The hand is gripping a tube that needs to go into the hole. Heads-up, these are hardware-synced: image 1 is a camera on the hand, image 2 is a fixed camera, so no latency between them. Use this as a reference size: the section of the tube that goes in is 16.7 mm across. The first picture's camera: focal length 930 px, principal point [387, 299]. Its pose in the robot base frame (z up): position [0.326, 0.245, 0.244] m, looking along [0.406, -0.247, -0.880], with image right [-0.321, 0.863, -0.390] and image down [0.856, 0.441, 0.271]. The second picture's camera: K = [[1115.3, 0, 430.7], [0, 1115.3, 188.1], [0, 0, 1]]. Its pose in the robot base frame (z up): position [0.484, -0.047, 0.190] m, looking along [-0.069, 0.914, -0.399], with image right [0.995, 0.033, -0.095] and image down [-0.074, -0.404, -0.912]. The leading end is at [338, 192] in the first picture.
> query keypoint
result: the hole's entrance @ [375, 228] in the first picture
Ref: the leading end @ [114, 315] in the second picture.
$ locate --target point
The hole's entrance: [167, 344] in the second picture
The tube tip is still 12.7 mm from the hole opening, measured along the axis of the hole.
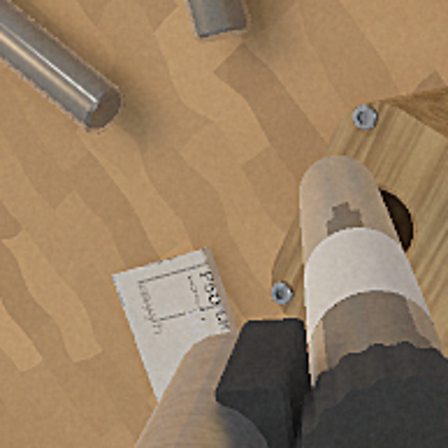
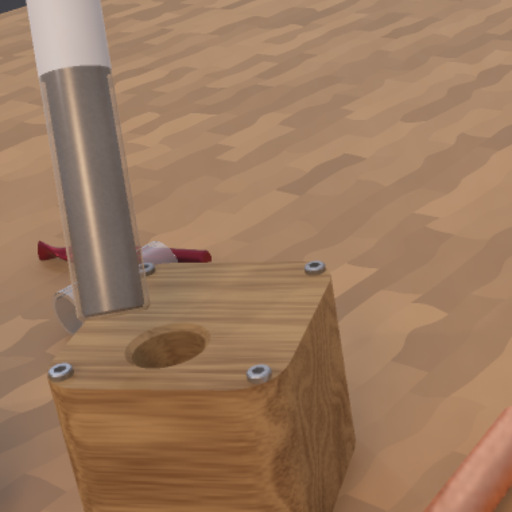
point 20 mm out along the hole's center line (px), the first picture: [337, 247]
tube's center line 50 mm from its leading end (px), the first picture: [354, 263]
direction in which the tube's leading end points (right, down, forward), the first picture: [-0.10, -0.34, 0.93]
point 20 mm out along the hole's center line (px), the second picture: [151, 272]
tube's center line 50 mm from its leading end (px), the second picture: [80, 107]
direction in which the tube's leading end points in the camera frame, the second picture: [0.19, 0.98, -0.09]
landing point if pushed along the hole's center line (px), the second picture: [125, 361]
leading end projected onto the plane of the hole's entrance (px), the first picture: [362, 183]
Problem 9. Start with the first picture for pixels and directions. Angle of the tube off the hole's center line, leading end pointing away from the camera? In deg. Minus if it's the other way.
25
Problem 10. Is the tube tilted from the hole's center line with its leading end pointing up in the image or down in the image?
up
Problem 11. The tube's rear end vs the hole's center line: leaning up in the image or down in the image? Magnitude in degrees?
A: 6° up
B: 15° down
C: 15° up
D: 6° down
B
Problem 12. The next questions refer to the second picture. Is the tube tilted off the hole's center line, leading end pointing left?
yes
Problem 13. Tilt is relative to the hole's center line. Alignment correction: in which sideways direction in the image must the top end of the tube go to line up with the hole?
Left
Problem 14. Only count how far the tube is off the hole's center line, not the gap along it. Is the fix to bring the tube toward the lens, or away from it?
Away from the lens, 2.9 mm.
